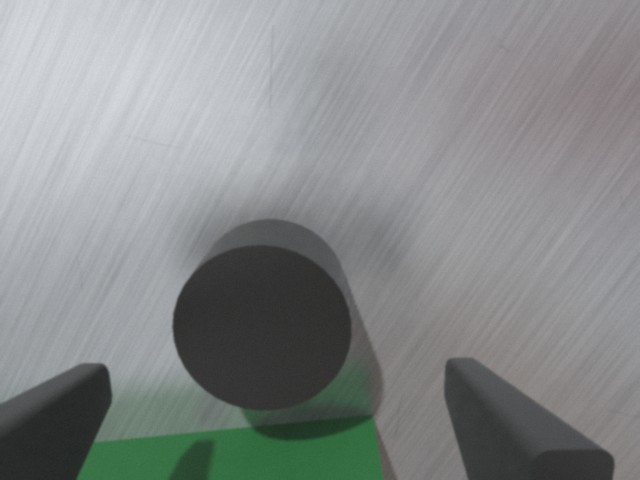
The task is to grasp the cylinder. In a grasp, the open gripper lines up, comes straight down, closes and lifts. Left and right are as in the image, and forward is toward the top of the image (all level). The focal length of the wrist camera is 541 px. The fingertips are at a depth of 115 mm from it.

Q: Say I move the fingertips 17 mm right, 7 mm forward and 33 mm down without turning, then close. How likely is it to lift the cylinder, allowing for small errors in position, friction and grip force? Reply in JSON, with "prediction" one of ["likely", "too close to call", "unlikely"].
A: {"prediction": "unlikely"}
